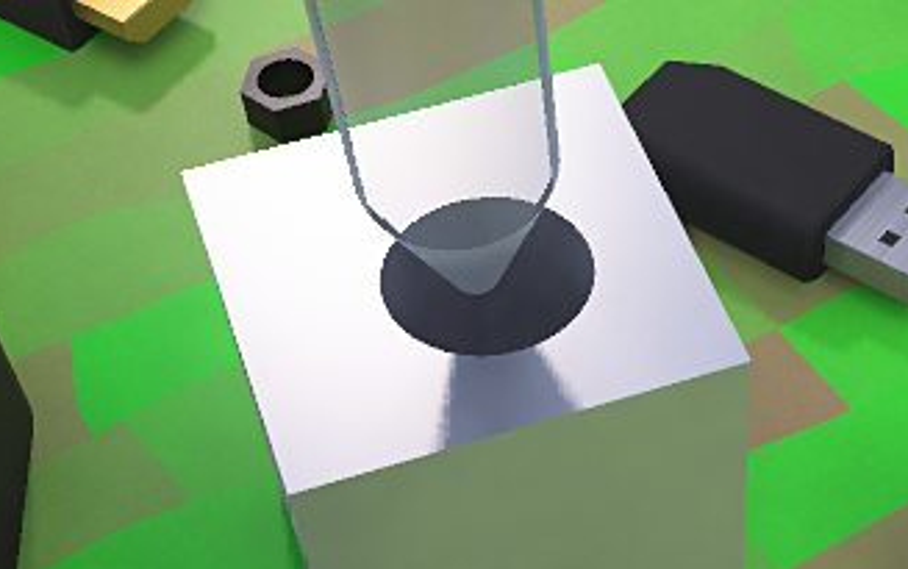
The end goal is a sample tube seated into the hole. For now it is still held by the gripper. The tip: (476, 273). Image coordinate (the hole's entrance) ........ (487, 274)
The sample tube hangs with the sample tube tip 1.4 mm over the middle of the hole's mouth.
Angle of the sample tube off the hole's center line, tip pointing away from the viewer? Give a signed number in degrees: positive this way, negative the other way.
+10
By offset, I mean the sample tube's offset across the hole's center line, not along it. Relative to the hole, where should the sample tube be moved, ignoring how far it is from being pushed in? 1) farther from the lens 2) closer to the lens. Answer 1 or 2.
1
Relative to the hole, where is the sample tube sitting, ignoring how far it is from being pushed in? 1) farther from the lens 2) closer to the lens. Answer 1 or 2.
2
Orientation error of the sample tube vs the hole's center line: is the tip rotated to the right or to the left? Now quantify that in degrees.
1° right
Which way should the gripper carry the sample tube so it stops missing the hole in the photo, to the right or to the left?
It should carry it to the right.
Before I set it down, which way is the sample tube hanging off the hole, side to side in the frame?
Left
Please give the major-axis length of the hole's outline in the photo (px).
216
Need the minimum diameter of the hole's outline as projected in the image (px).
157
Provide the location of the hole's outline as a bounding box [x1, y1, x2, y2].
[380, 197, 594, 356]
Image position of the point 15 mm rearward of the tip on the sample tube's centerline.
(453, 150)
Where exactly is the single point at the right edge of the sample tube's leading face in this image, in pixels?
(499, 270)
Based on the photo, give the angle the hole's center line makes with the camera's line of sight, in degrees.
45
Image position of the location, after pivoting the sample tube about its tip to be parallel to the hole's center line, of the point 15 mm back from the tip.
(454, 123)
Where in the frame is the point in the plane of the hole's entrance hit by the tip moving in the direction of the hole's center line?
(478, 286)
